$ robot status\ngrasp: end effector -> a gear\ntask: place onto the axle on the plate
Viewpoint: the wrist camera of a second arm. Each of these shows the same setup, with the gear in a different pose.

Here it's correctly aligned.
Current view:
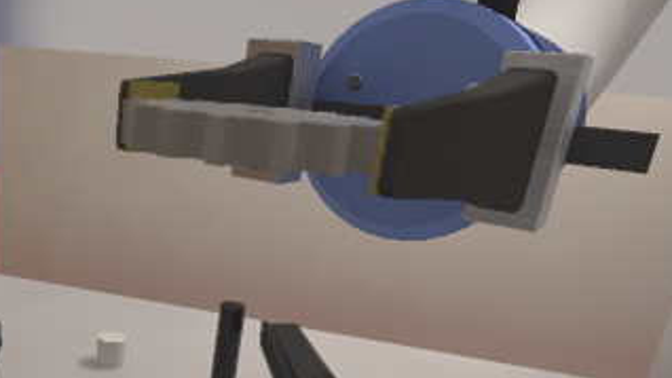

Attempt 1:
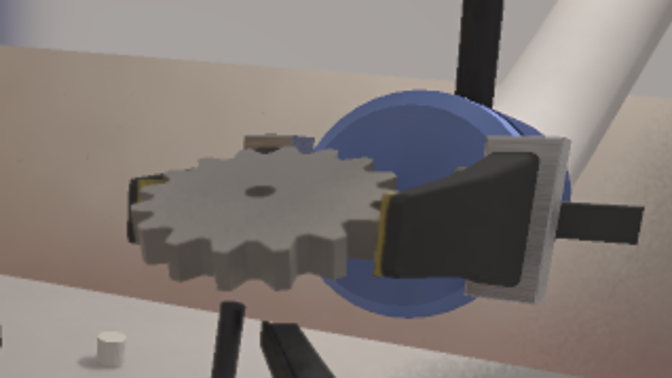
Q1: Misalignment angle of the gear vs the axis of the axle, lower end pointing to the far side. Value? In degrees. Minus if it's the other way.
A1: +13.6
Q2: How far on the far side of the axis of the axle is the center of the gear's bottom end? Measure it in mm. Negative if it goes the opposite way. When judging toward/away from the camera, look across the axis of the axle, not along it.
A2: +2.5
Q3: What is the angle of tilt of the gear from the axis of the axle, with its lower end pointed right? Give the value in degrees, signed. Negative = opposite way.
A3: +10.4
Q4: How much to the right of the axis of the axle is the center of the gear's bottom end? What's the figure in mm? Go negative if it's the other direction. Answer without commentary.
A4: +3.7

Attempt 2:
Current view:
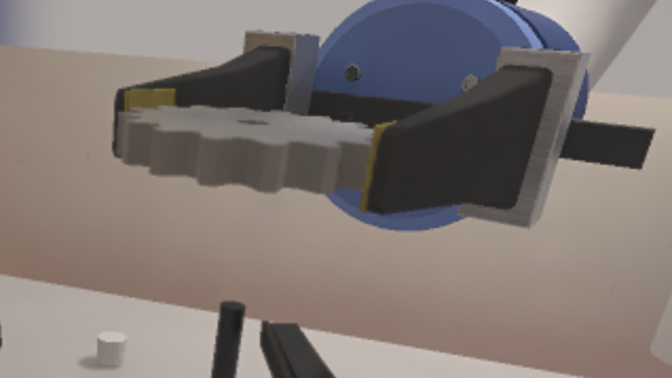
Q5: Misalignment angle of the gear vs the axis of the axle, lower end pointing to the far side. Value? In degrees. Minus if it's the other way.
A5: +3.0
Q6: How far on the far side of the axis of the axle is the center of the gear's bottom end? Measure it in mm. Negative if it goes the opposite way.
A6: +1.2
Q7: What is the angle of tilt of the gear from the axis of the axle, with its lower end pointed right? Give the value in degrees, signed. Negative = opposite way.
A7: +0.4
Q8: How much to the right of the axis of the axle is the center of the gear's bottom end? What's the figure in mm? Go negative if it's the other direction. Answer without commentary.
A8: -0.9

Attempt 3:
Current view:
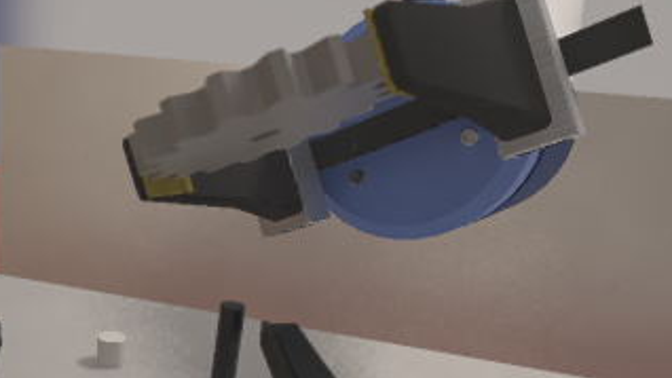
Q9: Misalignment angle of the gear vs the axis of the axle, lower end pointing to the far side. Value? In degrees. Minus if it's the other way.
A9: -15.8
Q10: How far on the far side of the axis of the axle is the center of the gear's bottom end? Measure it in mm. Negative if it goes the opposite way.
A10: +2.9
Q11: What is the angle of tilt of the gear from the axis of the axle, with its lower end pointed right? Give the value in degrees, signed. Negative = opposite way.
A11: +24.5
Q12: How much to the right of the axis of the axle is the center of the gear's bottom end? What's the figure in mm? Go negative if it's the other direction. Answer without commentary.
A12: +1.8

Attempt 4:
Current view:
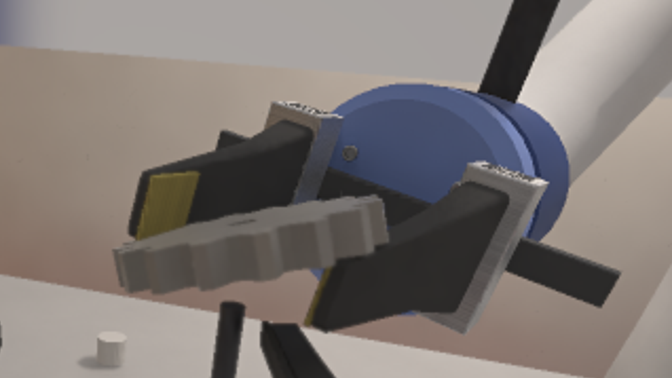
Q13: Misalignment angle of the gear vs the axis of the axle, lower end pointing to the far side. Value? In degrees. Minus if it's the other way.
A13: -6.7
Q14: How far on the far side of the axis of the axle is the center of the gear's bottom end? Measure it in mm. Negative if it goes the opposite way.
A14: -4.4
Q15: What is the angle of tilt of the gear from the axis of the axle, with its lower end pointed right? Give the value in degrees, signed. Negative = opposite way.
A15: +17.8
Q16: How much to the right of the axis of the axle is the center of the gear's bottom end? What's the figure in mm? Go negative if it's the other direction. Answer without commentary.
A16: +1.9

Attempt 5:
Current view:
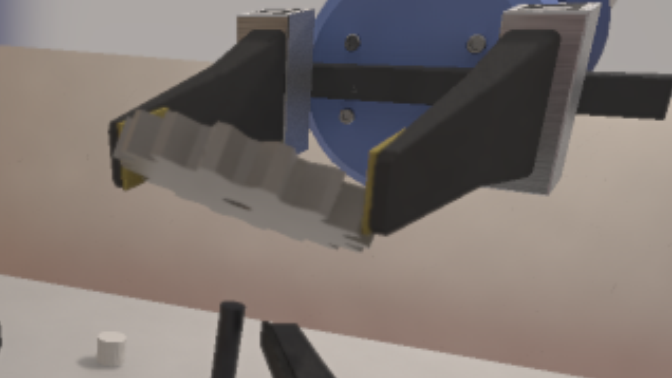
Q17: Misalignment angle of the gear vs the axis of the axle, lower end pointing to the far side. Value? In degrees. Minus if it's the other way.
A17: -18.6
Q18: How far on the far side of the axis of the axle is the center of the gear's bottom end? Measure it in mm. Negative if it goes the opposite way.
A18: -3.3
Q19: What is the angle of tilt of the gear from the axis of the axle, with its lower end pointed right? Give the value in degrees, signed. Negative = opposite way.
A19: -13.6
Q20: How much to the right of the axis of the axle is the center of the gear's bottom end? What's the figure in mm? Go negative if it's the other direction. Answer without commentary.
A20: -1.9

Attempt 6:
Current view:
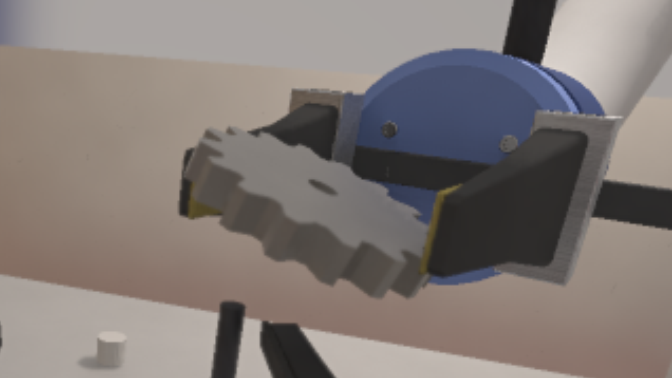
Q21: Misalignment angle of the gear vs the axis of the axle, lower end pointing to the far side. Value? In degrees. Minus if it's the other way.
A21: +8.5
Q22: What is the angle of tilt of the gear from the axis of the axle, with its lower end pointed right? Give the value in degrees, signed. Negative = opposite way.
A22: -18.3
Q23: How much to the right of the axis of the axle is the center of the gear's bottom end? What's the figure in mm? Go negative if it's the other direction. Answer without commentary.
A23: +11.9

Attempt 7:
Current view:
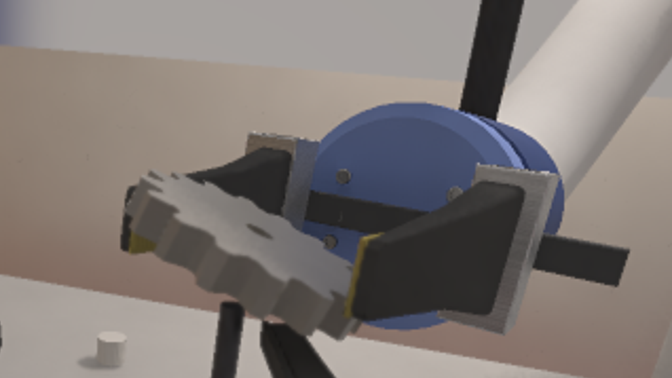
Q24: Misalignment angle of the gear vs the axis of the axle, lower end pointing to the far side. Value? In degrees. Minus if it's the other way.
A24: +0.8
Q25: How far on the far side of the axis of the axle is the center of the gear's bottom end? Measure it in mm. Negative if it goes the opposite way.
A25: -1.2
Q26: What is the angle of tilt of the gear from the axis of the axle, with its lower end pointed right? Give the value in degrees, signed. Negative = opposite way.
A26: -20.9
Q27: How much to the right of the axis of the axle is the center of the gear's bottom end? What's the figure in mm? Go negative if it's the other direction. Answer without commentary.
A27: +0.4
